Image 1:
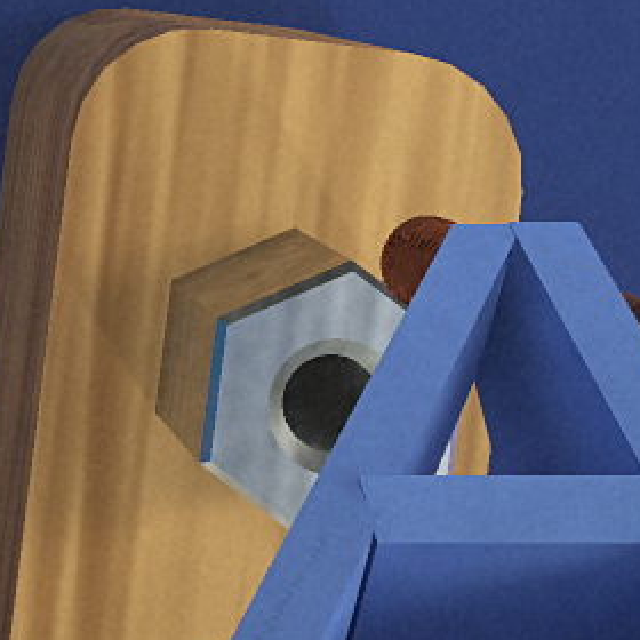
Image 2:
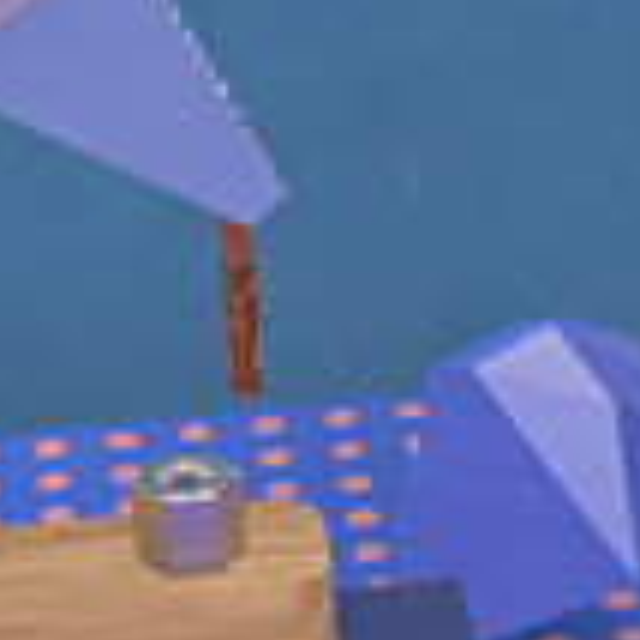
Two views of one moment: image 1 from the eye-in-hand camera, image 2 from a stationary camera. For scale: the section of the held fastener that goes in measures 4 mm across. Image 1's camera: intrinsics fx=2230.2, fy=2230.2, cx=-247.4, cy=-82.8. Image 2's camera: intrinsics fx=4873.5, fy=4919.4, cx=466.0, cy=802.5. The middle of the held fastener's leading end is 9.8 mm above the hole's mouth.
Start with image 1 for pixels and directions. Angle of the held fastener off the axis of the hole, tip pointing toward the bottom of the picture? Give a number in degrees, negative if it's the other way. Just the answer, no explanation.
0.8
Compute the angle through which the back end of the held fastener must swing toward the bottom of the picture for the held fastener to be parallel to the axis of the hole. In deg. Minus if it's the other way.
0.8
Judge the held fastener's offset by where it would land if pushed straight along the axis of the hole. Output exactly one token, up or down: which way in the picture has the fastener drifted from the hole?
up
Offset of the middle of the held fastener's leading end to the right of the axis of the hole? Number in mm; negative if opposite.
1
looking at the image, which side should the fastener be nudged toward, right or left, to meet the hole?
left
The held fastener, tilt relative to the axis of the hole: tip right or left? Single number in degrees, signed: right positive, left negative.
0.9
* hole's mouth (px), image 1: (336, 407)
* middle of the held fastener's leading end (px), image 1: (426, 262)
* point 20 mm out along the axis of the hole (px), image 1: (487, 530)
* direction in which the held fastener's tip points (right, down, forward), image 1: [0.00, 0.01, 1.00]
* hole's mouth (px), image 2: (184, 474)
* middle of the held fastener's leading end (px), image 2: (247, 391)
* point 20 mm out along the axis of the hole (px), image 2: (170, 319)
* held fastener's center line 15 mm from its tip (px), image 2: (238, 272)
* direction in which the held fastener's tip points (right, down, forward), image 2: [0.05, 0.87, 0.49]
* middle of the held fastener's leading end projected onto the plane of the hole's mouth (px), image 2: (254, 466)
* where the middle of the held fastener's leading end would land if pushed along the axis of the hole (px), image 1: (358, 227)
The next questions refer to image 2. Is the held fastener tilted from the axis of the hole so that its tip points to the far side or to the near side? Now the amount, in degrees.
1.0 degrees to the near side
